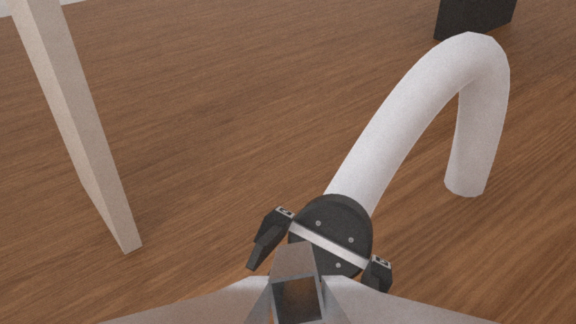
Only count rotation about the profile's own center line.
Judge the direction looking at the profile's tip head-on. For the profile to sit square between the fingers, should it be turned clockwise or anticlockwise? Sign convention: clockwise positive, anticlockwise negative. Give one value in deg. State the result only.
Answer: -10

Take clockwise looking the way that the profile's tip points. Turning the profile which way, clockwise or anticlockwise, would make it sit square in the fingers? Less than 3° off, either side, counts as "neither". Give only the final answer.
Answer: clockwise

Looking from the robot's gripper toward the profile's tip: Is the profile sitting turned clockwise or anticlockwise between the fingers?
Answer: anticlockwise
